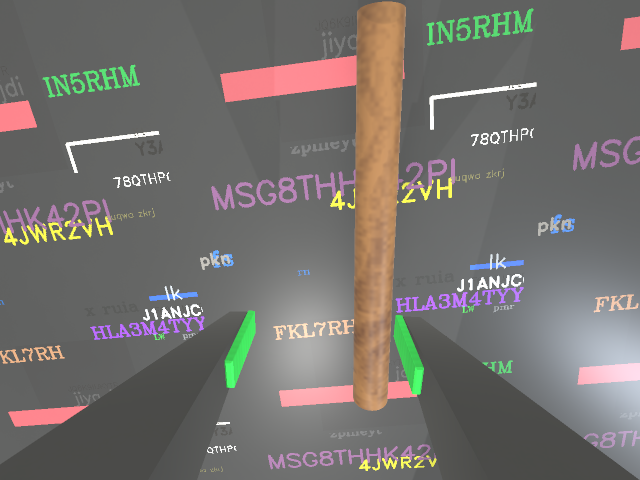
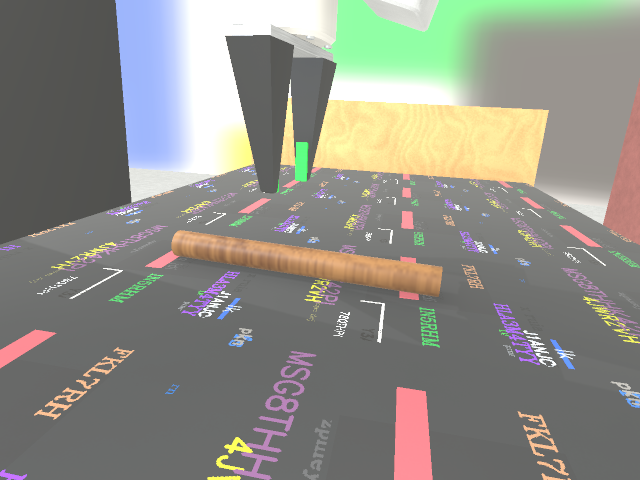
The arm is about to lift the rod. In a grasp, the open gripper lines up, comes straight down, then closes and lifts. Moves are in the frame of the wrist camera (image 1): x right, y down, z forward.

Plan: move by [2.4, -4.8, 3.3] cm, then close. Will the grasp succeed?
Yes.

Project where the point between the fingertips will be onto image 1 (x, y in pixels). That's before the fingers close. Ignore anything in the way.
[377, 197]

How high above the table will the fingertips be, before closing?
0.7 cm

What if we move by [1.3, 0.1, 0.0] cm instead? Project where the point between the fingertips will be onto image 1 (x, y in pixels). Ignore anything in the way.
[362, 326]

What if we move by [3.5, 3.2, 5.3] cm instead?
[392, 361]
